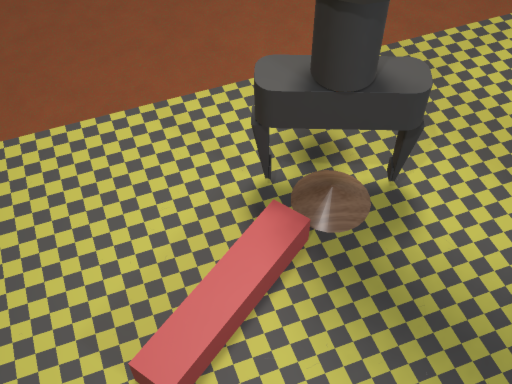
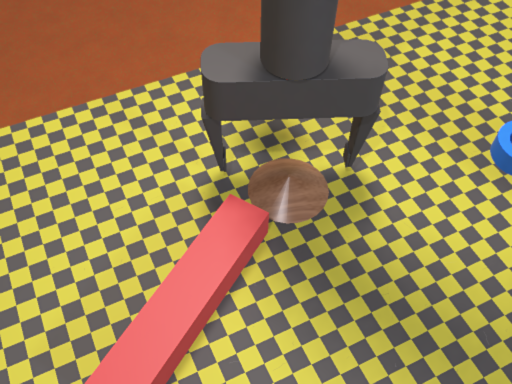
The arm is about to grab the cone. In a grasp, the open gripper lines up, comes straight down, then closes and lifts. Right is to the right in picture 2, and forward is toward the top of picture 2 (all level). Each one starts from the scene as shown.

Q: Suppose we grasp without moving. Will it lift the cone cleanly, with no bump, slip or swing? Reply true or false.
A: false

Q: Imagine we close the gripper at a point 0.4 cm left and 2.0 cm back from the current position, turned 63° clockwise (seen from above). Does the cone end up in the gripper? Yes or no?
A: No

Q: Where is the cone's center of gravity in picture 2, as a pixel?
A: [288, 185]
